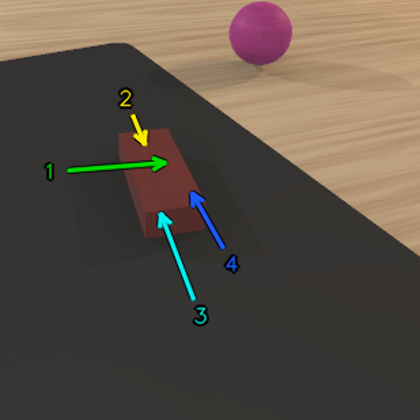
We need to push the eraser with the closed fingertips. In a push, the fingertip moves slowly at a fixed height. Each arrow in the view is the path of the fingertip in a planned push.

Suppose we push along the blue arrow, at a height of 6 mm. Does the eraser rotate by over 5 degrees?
Yes
